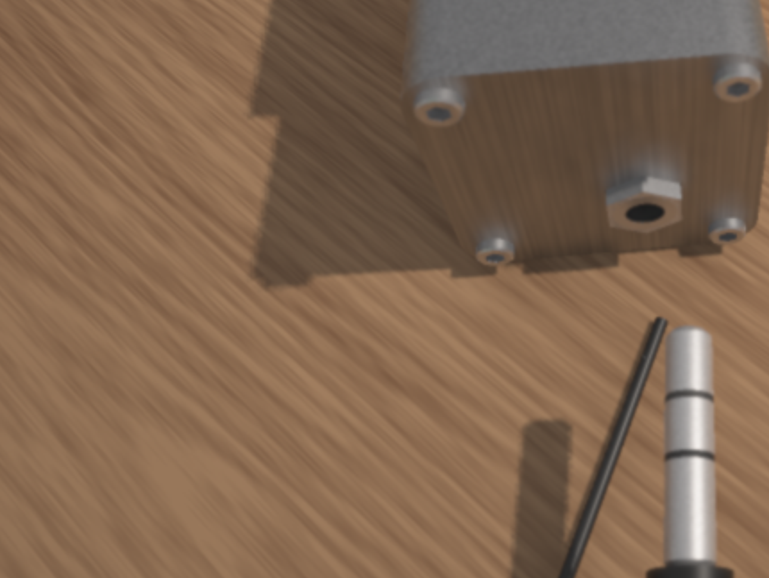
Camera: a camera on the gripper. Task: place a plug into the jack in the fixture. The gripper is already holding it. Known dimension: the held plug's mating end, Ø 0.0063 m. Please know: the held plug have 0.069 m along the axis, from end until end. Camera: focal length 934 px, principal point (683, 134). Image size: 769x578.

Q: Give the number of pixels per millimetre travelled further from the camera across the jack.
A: 3.0
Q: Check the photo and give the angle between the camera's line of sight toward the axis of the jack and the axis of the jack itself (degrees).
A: 61°
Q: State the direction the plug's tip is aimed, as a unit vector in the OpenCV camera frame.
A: [0.00, -0.84, 0.55]
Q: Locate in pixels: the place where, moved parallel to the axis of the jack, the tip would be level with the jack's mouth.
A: (671, 169)
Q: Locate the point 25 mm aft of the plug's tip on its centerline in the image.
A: (689, 527)
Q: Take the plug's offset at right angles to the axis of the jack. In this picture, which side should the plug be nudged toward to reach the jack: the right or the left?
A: It should be nudged toward the left.
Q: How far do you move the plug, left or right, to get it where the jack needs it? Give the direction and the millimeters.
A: 5 mm left
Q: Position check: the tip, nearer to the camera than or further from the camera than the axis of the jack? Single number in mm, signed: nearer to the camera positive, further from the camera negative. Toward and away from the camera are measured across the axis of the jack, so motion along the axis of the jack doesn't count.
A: 13
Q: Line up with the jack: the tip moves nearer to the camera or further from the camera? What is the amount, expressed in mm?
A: Further, 13 mm
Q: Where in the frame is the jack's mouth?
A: (645, 213)
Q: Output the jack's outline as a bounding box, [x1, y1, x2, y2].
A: [625, 203, 665, 222]
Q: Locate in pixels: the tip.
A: (688, 331)
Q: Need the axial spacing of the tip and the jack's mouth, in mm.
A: 26 mm
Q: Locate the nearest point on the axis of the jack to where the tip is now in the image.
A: (658, 367)
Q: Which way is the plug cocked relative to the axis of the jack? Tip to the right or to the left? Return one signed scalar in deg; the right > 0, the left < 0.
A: 5
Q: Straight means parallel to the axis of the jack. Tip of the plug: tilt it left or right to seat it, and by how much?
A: Left by 5°
